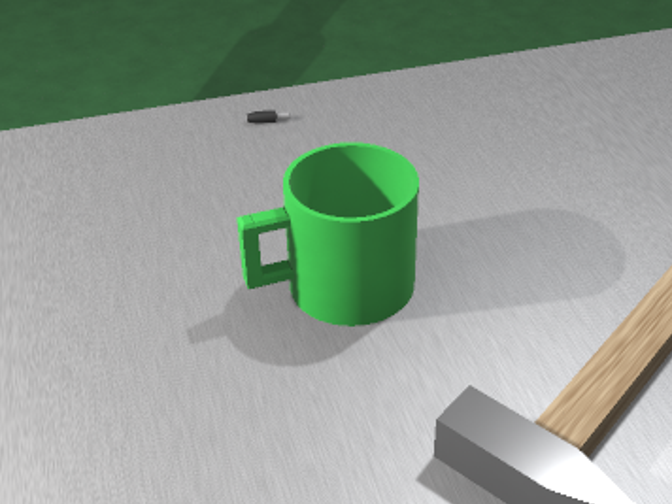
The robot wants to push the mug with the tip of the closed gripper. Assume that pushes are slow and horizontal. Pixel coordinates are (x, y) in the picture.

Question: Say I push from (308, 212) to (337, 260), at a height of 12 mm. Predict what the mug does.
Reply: It slides along with almost no turn.
